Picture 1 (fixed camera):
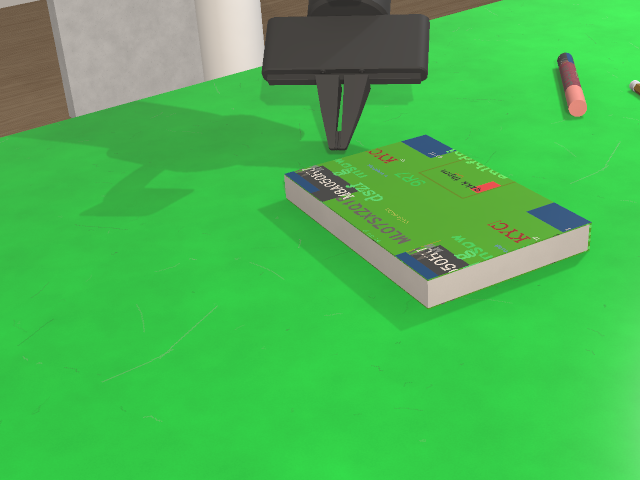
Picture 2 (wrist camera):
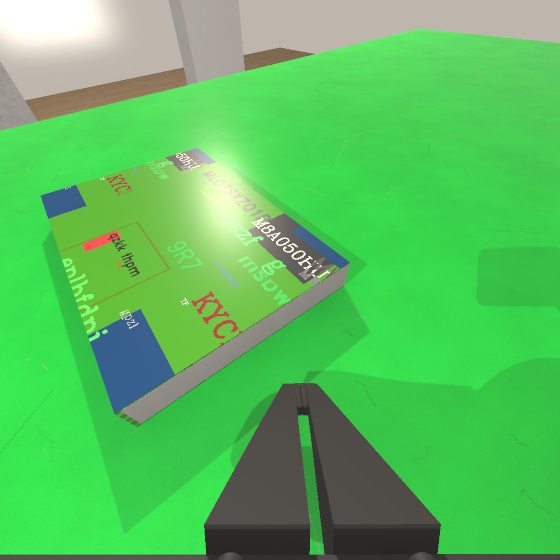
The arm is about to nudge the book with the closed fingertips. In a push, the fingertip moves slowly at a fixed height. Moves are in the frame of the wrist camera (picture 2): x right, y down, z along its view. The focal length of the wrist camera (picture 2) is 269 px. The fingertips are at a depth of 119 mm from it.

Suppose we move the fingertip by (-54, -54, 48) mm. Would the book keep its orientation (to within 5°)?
Yes.
